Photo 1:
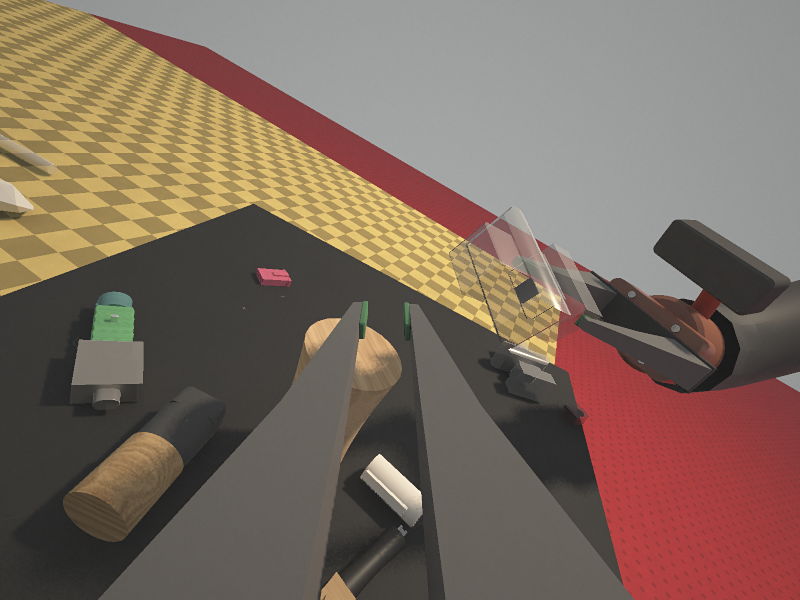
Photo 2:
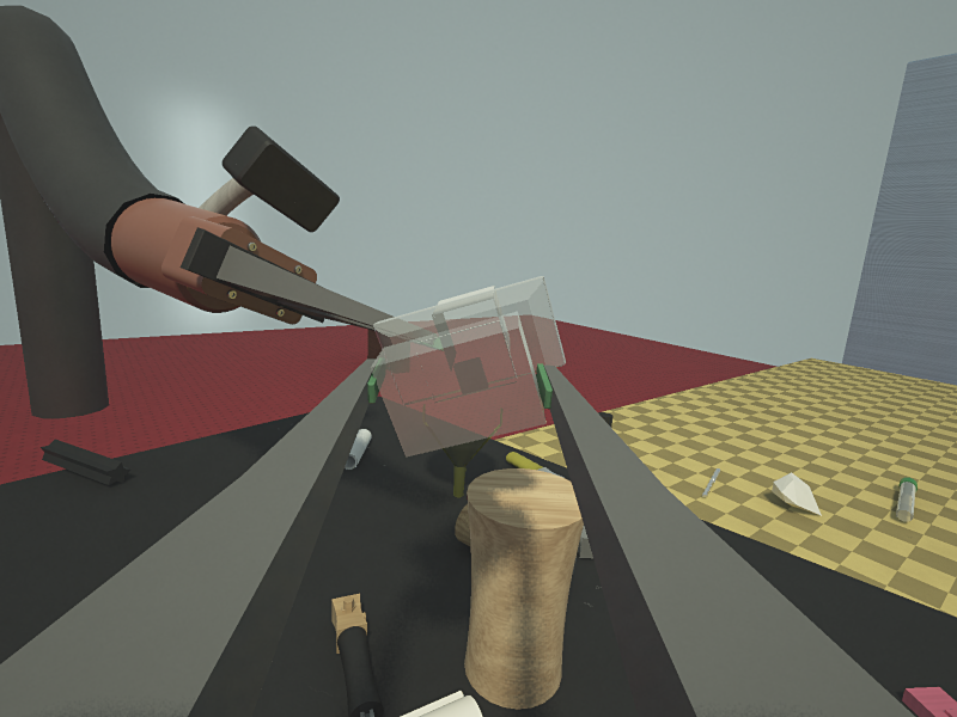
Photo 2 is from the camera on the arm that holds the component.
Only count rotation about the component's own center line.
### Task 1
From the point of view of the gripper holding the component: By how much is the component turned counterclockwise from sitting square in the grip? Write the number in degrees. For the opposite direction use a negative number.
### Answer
19

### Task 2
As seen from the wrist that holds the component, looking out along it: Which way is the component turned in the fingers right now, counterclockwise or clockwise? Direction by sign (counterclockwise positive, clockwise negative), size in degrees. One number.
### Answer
19

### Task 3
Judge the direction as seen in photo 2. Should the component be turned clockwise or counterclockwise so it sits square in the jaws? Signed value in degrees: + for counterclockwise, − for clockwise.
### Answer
-19
